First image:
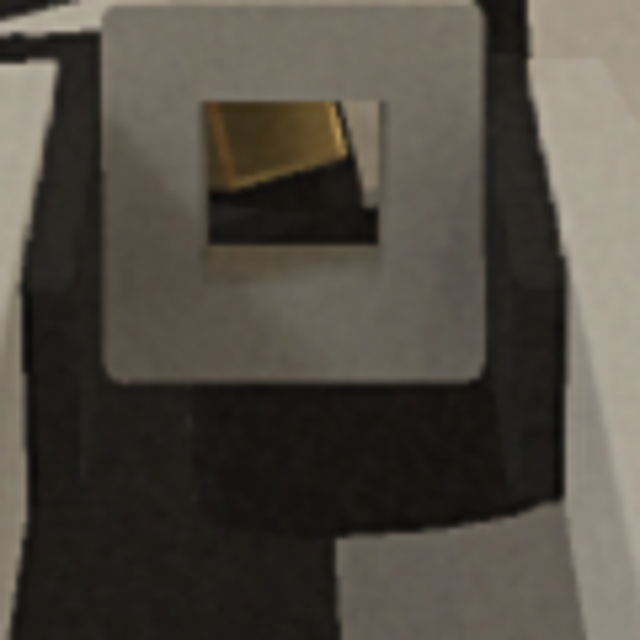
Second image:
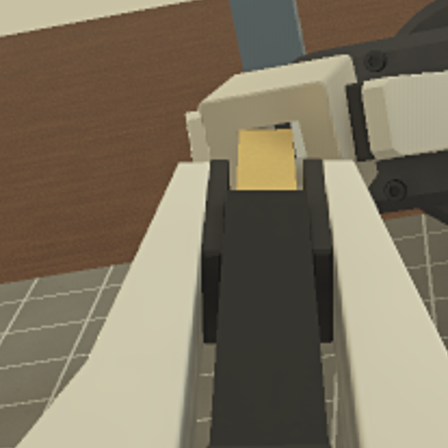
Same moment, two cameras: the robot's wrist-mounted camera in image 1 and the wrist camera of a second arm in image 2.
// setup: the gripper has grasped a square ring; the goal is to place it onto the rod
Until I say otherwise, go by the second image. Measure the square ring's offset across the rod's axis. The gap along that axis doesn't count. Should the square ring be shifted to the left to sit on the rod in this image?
Yes

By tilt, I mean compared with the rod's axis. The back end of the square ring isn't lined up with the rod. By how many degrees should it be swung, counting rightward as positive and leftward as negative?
-16.7°

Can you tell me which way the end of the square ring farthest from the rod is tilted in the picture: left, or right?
Right

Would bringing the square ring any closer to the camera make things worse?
No

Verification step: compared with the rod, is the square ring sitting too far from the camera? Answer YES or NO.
YES

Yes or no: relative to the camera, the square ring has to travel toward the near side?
Yes
